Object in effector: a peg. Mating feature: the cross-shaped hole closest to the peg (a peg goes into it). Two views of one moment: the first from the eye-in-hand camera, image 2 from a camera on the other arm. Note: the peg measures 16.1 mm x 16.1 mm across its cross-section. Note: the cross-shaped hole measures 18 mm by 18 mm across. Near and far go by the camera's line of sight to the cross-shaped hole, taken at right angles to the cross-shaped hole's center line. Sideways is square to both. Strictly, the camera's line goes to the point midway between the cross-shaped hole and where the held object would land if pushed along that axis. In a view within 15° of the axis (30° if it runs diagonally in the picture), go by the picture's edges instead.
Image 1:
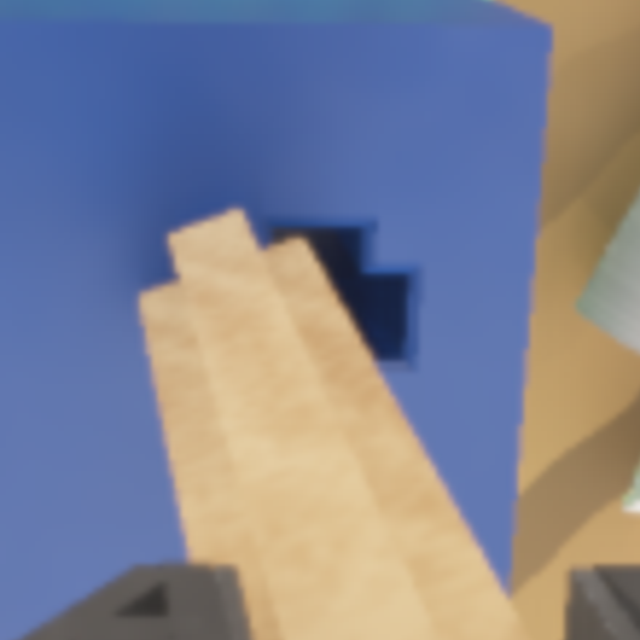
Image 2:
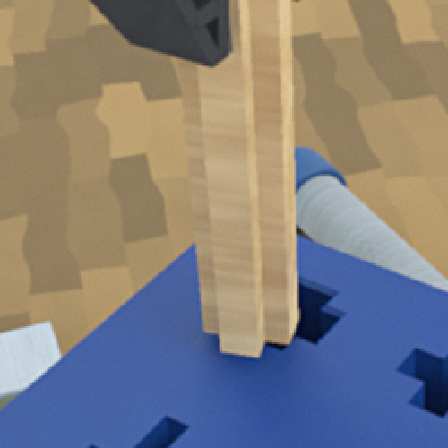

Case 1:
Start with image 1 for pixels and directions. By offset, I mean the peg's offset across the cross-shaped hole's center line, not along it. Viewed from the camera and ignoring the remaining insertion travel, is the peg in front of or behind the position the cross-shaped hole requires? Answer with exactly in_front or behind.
in_front

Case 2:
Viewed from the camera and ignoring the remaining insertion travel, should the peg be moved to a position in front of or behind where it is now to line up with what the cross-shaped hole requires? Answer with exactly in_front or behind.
behind

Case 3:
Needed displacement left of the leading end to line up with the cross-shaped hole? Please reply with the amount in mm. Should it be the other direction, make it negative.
-6.5

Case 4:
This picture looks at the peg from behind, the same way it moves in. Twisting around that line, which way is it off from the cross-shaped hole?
Counterclockwise.

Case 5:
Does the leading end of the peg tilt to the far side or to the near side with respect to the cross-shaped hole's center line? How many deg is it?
near side, 2.0°

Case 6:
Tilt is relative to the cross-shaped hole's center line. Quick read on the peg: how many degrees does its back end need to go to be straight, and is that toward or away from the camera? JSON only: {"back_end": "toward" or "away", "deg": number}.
{"back_end": "toward", "deg": 2.0}

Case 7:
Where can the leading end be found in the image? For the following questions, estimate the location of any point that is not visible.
(230, 295)

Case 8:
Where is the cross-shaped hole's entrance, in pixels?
(315, 319)

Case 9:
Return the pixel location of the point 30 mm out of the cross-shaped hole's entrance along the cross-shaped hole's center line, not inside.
(384, 458)

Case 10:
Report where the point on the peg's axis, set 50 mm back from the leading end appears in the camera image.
(339, 589)

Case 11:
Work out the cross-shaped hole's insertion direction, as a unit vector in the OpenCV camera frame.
[-0.04, -0.21, 0.98]

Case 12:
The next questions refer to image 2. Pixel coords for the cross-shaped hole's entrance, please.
(288, 311)

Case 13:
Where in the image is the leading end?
(251, 330)

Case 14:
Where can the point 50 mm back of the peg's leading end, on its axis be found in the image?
(237, 94)

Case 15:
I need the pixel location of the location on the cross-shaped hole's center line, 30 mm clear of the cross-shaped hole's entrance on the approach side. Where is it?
(278, 179)

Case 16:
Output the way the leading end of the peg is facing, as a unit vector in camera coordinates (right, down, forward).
[-0.03, 0.72, 0.69]

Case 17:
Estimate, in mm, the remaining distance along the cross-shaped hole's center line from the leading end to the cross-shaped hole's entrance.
0.4 mm

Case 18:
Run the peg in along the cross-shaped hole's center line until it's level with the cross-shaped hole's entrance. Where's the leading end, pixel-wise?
(251, 331)

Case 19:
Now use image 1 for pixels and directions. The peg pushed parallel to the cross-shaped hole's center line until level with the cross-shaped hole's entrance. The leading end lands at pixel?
(229, 293)

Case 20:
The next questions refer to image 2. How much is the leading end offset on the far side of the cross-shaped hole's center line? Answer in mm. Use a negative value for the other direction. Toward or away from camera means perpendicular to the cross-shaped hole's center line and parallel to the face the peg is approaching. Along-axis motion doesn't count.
-4.9
